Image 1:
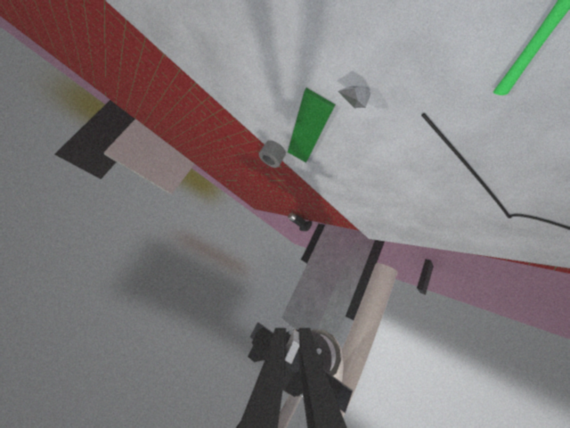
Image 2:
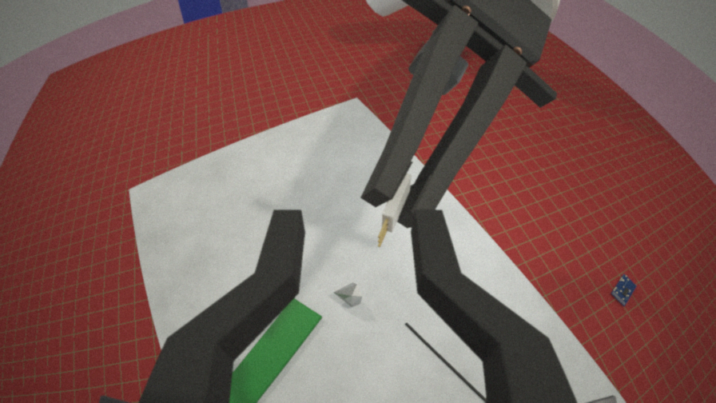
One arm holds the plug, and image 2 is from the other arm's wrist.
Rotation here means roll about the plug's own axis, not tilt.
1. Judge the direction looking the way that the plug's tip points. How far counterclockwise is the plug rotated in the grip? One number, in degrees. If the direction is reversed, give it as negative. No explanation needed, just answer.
-27
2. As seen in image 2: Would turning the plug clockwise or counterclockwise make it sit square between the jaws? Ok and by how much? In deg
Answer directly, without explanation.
clockwise, 27 degrees
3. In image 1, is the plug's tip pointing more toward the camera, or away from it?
away
